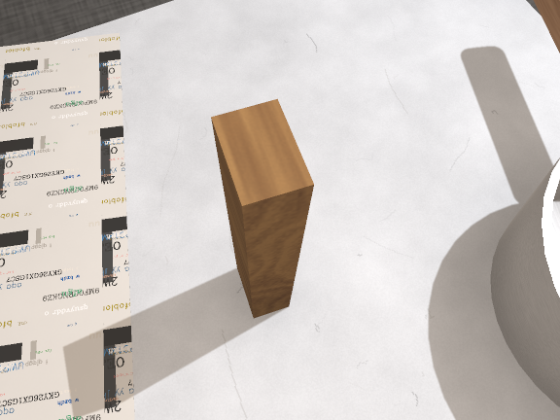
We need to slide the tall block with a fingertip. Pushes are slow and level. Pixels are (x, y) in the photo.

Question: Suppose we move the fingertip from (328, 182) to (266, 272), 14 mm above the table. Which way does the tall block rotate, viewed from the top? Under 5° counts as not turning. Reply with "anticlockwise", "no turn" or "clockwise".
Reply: anticlockwise
